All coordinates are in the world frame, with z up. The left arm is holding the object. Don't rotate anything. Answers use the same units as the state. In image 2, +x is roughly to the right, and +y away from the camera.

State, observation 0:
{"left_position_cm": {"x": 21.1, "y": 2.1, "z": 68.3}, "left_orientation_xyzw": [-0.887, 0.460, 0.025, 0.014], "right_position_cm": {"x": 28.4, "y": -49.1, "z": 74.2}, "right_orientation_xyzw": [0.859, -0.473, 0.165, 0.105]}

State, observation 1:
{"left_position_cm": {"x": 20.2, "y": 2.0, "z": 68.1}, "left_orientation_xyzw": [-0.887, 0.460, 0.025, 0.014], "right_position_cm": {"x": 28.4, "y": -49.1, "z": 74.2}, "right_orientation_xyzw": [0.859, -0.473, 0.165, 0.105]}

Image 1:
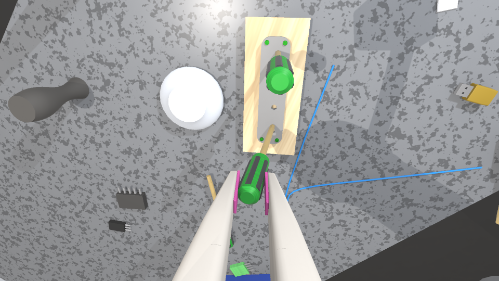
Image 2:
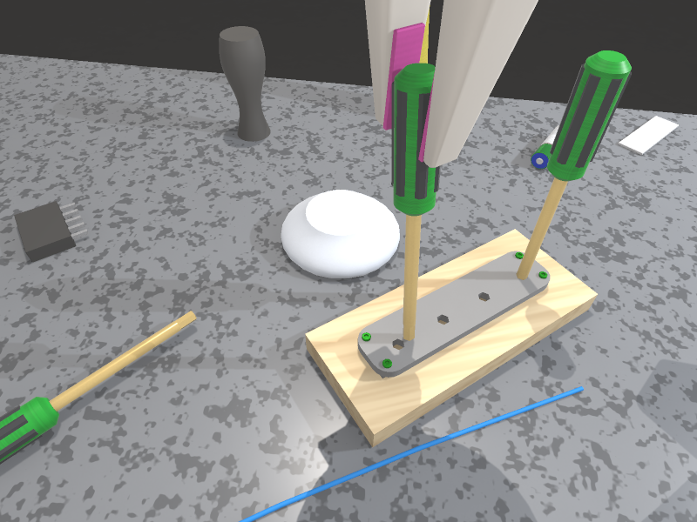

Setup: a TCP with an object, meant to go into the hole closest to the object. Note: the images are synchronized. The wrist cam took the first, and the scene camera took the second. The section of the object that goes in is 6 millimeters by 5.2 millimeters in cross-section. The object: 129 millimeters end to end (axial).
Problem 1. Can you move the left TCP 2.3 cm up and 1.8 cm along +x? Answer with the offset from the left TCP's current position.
{"x": 1.8, "y": 0.0, "z": 2.3}
